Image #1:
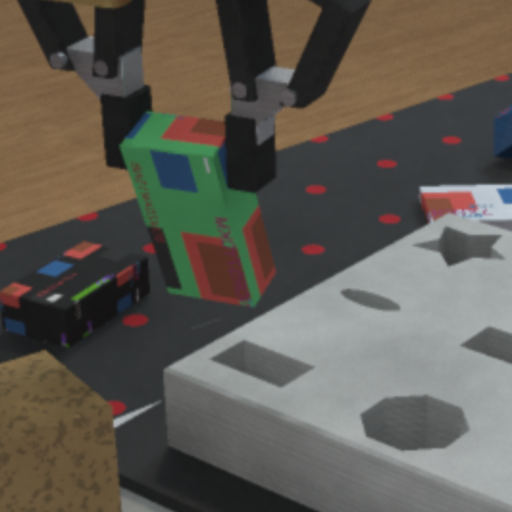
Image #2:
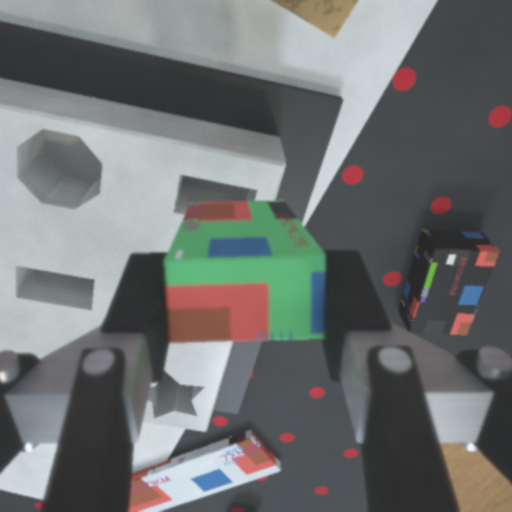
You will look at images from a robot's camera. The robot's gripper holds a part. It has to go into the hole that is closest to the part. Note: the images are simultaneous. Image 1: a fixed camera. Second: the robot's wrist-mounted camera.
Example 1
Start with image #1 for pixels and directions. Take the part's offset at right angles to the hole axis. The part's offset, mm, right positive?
-11.8 mm
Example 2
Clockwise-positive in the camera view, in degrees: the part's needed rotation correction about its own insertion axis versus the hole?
14°
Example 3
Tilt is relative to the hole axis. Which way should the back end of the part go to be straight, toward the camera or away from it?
Away from the camera, by 15°.
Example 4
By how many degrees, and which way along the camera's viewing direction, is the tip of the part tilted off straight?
15° away from the camera
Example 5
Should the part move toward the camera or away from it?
away
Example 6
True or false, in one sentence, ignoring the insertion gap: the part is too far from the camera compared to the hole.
False, it is not too far from the camera.
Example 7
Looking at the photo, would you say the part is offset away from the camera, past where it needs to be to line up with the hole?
No
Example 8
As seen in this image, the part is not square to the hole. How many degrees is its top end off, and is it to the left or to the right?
10 degrees, to the left
